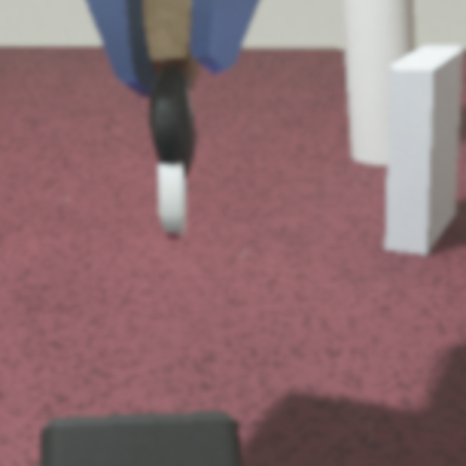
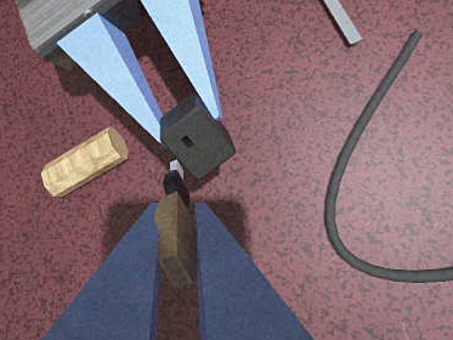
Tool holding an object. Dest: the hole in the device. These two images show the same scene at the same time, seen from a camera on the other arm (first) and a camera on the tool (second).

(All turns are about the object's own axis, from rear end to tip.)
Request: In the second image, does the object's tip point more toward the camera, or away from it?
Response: Away
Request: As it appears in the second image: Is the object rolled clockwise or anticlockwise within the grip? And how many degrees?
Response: Anticlockwise, 26.4°
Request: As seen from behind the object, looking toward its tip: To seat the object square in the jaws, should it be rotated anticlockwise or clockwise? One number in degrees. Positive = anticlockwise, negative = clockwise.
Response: -26.4
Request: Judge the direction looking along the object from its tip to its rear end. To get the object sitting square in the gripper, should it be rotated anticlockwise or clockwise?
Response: Anticlockwise
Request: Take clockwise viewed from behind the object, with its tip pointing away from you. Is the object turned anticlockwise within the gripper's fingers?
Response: Yes
